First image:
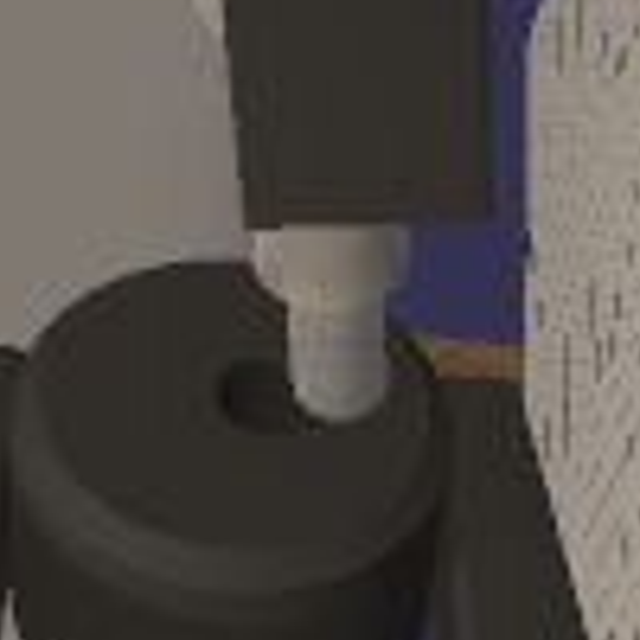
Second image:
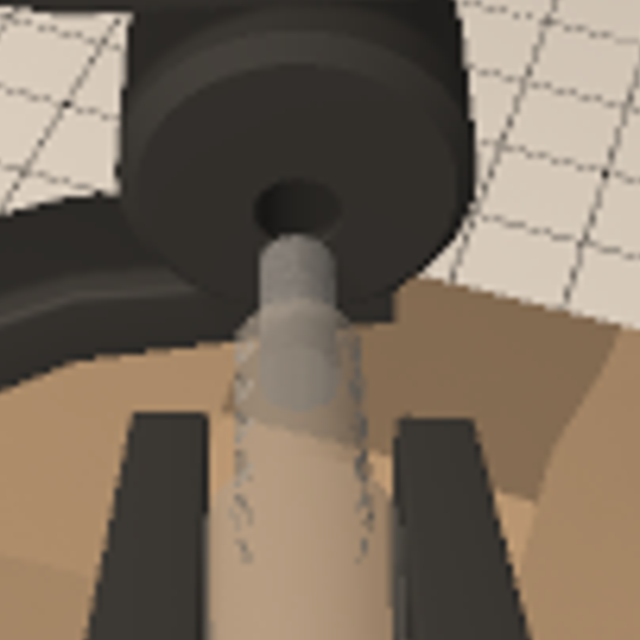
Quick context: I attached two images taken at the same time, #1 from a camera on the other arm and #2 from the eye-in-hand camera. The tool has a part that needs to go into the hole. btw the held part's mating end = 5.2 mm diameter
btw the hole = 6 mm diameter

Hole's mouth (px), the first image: (270, 393)
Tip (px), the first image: (340, 386)
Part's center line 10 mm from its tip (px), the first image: (331, 253)
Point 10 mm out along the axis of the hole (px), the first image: (282, 262)
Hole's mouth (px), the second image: (298, 214)
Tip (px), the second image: (296, 265)
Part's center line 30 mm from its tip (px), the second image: (303, 560)
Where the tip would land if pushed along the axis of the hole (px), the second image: (296, 255)
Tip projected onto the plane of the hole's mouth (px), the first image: (338, 399)
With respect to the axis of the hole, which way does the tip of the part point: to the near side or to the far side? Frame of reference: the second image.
Far side
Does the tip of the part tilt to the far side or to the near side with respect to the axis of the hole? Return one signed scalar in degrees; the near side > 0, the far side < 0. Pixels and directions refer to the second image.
-7
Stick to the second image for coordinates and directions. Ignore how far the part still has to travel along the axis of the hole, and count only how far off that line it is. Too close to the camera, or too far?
Too far.
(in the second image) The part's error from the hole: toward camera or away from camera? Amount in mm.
Away from camera, 3.8 mm.
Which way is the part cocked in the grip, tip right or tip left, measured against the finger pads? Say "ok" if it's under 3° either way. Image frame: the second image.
ok
